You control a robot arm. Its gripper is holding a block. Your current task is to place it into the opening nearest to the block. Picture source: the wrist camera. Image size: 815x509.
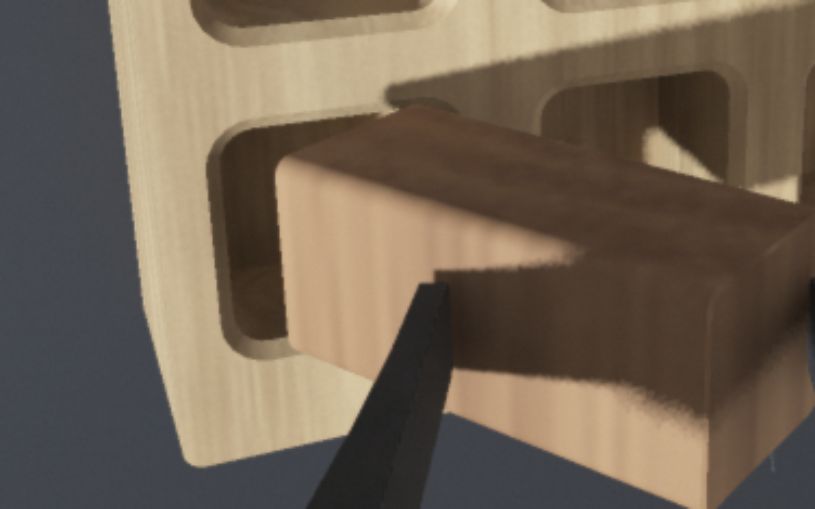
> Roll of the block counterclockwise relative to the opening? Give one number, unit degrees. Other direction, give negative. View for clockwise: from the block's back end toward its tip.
1
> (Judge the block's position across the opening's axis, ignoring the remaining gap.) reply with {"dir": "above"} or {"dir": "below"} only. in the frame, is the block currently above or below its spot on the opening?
{"dir": "above"}
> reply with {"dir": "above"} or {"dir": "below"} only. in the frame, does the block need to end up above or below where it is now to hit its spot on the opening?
{"dir": "below"}
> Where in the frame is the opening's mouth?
(346, 229)
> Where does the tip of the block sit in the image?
(357, 222)
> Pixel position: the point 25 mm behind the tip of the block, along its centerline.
(517, 275)
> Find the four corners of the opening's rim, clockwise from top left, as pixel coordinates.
(219, 137), (452, 107), (459, 310), (239, 353)
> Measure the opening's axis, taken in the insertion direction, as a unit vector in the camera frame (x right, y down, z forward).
[-0.44, -0.29, 0.85]
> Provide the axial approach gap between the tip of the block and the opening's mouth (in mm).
7.8
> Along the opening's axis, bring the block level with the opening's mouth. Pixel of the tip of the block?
(342, 200)
